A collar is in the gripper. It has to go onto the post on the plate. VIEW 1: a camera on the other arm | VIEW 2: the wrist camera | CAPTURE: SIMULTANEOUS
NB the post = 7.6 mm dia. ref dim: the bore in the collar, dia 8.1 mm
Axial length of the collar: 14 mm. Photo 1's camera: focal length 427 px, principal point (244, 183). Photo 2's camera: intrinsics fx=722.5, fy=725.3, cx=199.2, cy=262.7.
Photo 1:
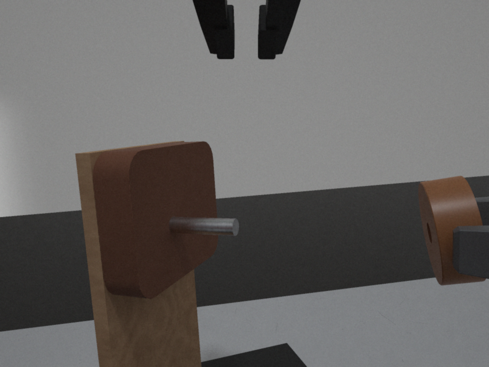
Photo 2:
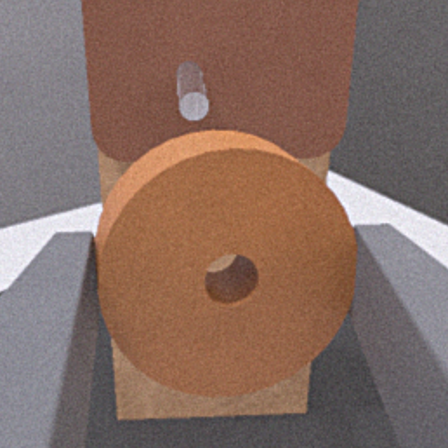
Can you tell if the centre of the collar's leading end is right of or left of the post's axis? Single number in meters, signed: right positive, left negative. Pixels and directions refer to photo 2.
0.000
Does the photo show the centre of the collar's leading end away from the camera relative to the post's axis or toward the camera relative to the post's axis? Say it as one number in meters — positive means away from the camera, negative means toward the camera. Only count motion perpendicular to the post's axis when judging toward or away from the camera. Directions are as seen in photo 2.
-0.001
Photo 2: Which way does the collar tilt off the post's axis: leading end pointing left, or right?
left
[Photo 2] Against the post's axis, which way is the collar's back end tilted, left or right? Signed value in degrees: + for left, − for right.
-8
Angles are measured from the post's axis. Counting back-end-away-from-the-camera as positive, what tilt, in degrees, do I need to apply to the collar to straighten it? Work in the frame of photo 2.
8 degrees
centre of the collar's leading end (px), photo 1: (429, 232)
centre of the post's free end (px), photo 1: (235, 227)
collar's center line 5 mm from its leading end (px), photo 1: (443, 231)
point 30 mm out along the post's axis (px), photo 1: (302, 229)
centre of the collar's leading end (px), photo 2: (213, 248)
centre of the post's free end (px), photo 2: (194, 106)
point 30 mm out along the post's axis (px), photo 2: (200, 147)
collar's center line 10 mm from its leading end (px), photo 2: (226, 270)
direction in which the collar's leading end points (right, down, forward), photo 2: [-0.17, -0.35, 0.92]
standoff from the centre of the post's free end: 0.079 m
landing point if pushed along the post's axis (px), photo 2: (192, 103)
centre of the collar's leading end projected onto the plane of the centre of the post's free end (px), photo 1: (235, 225)
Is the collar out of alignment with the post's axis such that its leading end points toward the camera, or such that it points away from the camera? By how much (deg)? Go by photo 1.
toward, 4°
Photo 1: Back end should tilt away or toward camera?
toward
